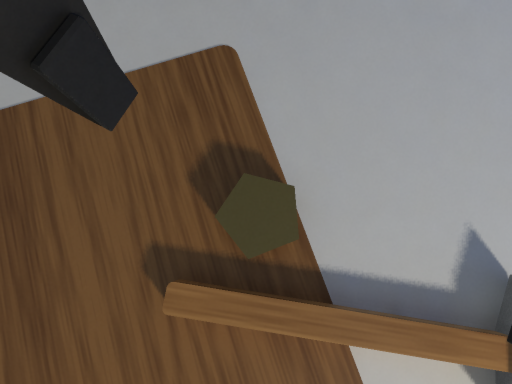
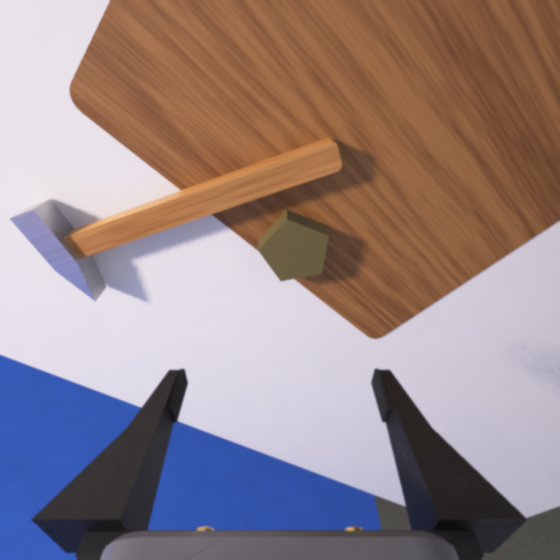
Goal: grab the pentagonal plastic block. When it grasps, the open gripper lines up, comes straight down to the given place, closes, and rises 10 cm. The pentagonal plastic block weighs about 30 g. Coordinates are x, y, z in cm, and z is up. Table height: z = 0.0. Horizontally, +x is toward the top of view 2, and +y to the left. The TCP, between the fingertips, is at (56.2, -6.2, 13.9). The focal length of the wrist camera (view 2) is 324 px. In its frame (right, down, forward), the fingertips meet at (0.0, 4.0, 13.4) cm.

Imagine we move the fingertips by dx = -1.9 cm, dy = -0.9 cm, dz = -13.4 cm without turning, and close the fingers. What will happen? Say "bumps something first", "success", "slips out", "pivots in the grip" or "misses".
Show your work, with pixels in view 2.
Open fingertips: (242, 254) and (340, 254)
Their height above the table: 0.5 cm
Way in: clear.
The fingers overlap it by 1.3 cm from their tips.
Width at the pads: 4.5 cm
Once gripped, the pads press on it about 20° from head-on.
Weight: about 30 g
Center of mass: (294, 247), 0.9 cm horizontally from the middle of where it's gripped
The pads can hold that.
Answer: success

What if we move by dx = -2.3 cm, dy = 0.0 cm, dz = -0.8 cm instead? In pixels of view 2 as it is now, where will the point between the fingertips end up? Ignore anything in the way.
(280, 393)

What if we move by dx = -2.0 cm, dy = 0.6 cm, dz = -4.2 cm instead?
(268, 338)

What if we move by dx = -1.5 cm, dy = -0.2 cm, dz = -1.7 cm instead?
(283, 366)

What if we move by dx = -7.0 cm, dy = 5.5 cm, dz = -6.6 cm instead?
(201, 365)

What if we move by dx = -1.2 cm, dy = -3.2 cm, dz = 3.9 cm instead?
(373, 492)

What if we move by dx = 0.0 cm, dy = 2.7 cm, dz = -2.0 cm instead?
(221, 341)

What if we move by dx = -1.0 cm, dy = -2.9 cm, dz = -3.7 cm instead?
(334, 330)

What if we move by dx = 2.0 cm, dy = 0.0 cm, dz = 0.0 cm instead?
(279, 340)
